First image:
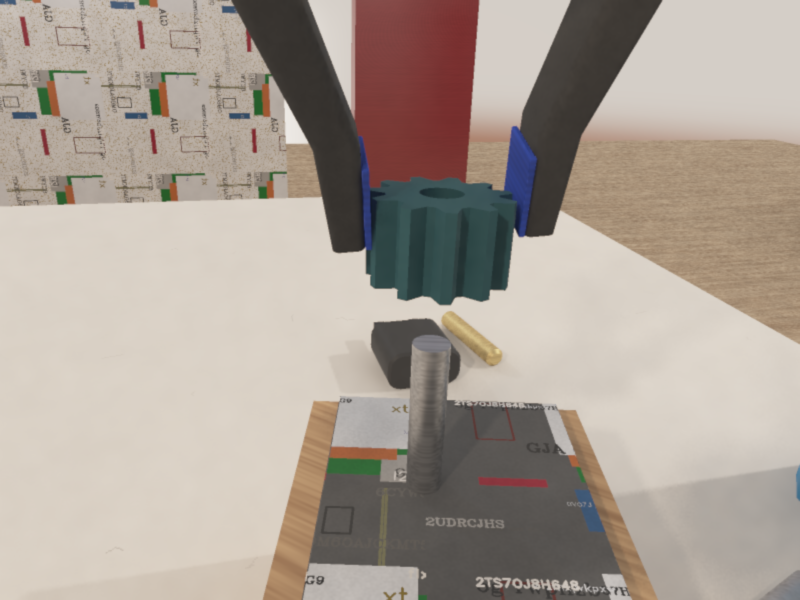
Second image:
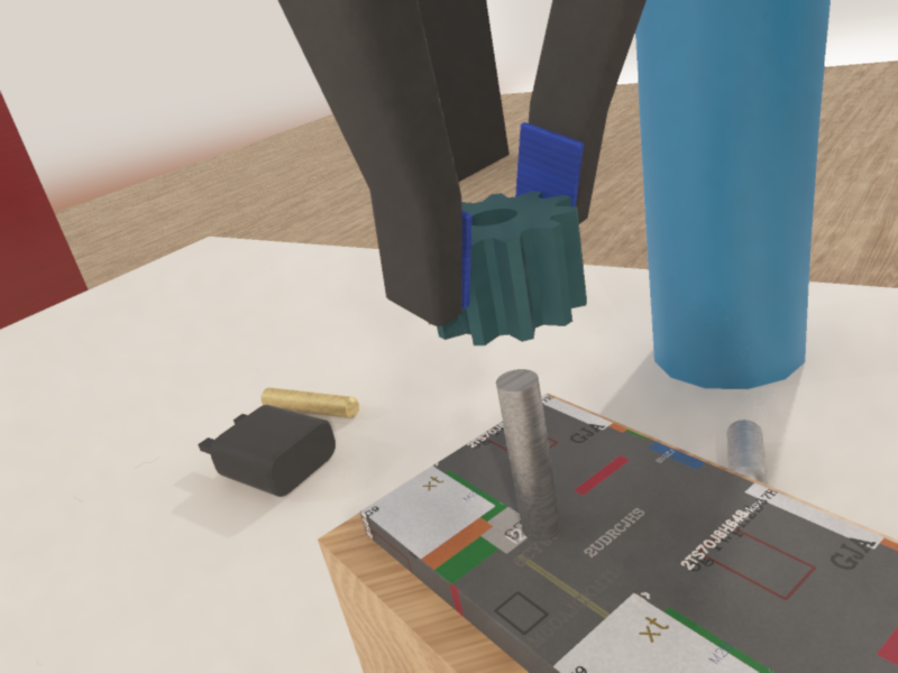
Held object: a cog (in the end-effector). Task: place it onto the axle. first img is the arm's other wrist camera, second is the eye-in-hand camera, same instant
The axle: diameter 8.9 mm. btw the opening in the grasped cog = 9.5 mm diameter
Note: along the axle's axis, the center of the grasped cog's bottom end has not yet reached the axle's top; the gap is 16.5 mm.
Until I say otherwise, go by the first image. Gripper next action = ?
It's lined up and straight, so slide it straight on.
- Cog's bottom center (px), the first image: (436,276)
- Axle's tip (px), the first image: (431,343)
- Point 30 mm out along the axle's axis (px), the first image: (439,217)
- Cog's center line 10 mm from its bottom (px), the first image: (439,233)
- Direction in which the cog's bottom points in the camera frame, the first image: [-0.04, 0.92, 0.39]
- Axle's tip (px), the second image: (517,379)
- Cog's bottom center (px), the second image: (506,308)
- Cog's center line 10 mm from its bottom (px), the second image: (498,260)
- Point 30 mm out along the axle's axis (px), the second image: (494,244)
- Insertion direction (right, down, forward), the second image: [0.18, 0.88, 0.43]
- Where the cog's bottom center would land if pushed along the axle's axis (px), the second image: (518,379)
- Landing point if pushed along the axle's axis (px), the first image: (432,344)
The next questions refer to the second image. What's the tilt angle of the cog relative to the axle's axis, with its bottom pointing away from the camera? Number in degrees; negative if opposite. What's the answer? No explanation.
0
